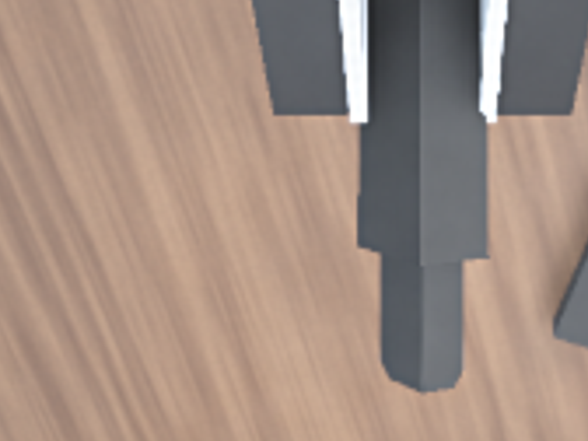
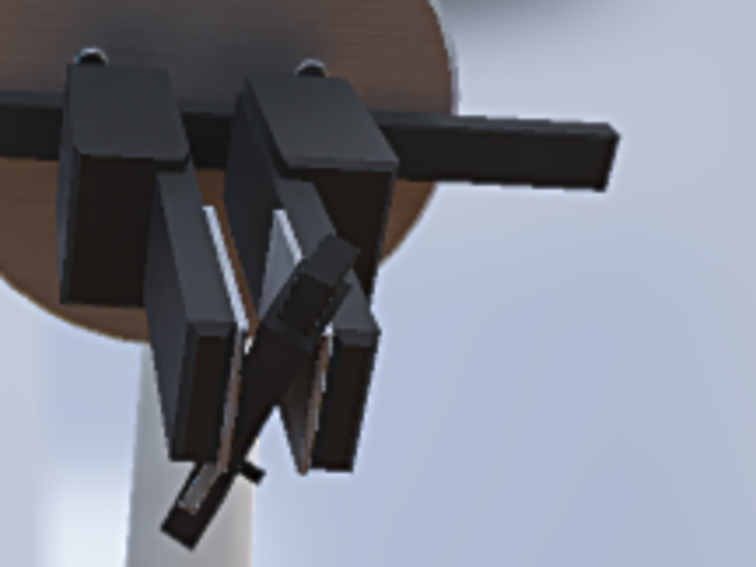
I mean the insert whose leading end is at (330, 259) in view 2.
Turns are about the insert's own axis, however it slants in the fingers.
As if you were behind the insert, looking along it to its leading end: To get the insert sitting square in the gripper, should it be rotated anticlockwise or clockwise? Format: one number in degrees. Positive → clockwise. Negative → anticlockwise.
31
